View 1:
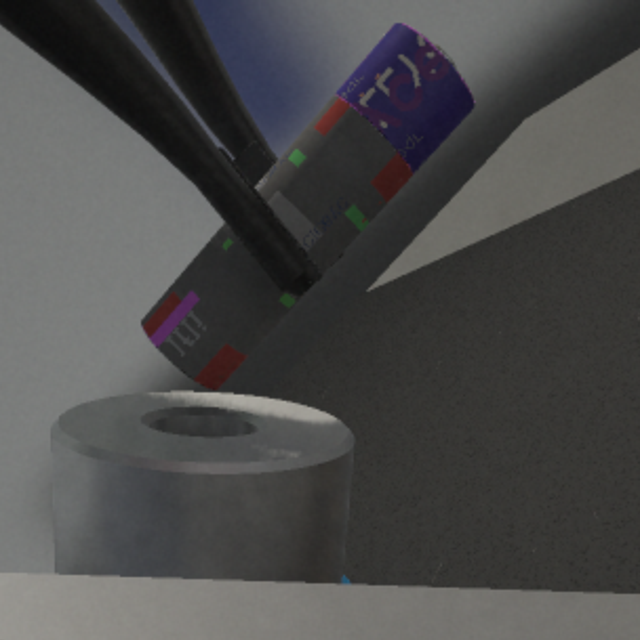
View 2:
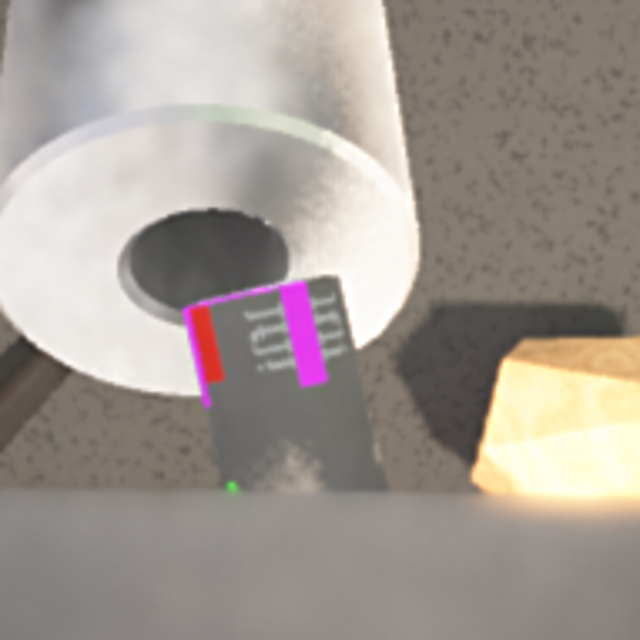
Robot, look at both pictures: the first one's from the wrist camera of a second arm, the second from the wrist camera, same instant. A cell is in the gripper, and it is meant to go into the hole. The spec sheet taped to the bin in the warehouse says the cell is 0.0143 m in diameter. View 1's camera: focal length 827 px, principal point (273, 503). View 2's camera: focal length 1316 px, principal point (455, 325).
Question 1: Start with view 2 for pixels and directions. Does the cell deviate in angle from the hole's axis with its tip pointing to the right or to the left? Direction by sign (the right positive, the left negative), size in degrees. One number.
-11
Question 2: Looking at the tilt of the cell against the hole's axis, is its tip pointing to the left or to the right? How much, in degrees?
left, 11°
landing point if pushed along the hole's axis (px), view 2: (257, 227)
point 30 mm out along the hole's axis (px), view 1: (211, 188)
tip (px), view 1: (179, 356)
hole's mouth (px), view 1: (204, 420)
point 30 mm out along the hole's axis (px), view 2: (216, 548)
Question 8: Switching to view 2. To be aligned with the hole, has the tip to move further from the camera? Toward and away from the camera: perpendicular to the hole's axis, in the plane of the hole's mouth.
yes
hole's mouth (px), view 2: (210, 272)
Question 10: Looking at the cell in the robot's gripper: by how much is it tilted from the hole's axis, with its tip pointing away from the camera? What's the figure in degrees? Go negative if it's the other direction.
-38
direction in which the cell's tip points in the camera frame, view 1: [-0.68, 0.69, 0.26]
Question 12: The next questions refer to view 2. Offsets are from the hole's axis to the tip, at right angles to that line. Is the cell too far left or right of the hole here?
right
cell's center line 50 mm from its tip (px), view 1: (436, 65)
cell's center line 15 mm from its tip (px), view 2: (298, 454)
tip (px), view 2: (260, 290)
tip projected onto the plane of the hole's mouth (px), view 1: (178, 409)
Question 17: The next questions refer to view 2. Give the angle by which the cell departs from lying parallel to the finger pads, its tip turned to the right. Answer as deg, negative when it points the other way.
-13
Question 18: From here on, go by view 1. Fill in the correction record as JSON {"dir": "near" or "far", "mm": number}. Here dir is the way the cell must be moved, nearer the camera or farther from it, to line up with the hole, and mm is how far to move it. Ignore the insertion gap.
{"dir": "near", "mm": 6.5}
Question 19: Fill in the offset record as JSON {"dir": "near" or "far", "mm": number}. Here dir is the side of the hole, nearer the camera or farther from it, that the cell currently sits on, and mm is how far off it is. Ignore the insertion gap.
{"dir": "far", "mm": 6.5}
